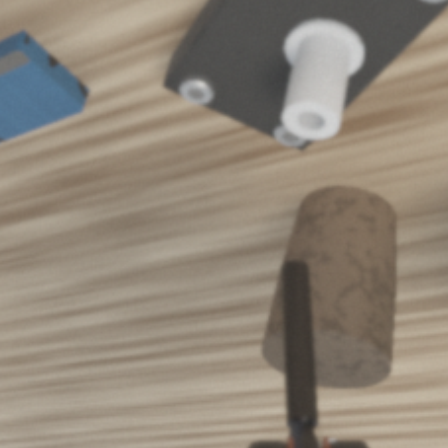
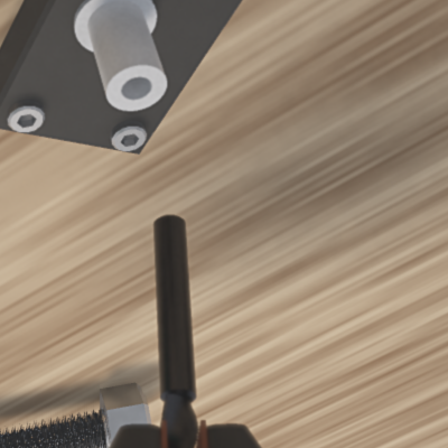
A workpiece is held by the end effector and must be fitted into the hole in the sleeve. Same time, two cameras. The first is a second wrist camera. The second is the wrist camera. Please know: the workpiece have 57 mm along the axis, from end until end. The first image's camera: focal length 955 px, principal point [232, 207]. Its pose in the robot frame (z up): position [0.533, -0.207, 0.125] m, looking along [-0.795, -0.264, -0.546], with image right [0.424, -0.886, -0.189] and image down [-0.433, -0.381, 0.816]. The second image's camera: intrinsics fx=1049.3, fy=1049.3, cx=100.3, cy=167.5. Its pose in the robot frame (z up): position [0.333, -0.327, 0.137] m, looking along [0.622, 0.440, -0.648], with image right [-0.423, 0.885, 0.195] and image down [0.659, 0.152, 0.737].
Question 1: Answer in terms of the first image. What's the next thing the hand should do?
Tilt the workpiece's tail end 11° left and 4° away from the camera, pivoting on its leading end. Shift the workpiece 1.6 mm left and 1.1 mm towards the camera. Then push it straight in.
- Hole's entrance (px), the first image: [311, 121]
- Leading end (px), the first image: [294, 265]
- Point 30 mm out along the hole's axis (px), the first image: [281, 278]
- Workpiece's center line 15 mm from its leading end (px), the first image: [299, 355]
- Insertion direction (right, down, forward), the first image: [0.19, -0.82, 0.55]
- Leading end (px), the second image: [169, 221]
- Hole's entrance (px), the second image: [136, 88]
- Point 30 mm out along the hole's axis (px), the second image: [185, 244]
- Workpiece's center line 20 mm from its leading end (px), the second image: [176, 356]
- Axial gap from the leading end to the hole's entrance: 26.8 mm
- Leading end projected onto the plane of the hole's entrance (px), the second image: [126, 84]
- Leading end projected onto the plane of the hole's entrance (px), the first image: [319, 126]

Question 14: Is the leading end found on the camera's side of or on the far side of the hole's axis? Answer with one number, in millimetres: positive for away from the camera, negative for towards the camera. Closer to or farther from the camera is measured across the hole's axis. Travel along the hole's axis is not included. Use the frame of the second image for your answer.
-1.5

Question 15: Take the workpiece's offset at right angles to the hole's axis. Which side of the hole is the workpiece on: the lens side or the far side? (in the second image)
the lens side
